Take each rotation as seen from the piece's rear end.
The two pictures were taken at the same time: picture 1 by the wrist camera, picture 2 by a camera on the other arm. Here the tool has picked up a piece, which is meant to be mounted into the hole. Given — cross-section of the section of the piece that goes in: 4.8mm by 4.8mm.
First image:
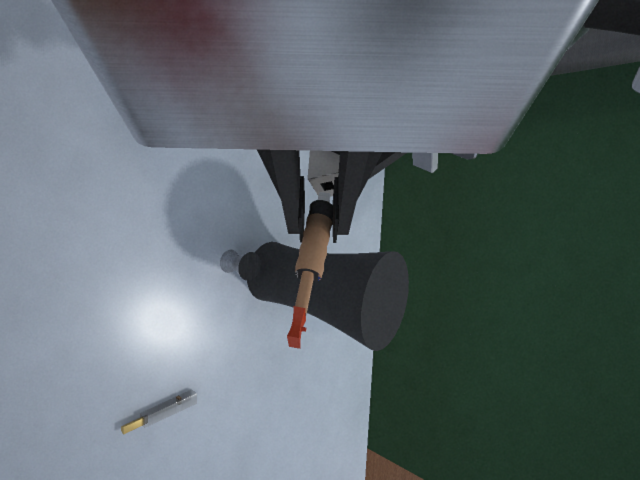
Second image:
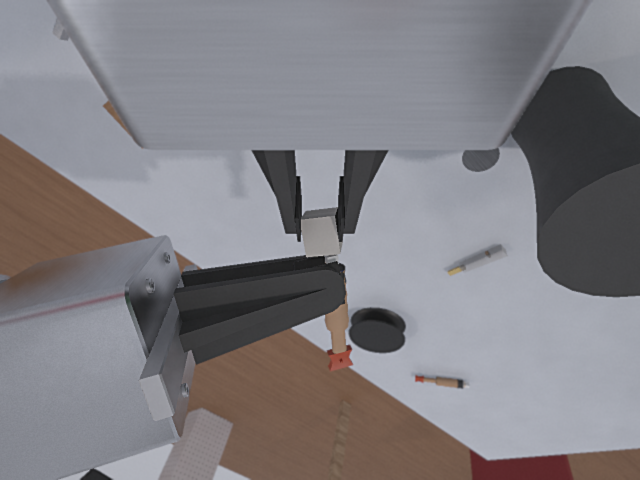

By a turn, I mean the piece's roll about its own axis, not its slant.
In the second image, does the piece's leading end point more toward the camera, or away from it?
Toward
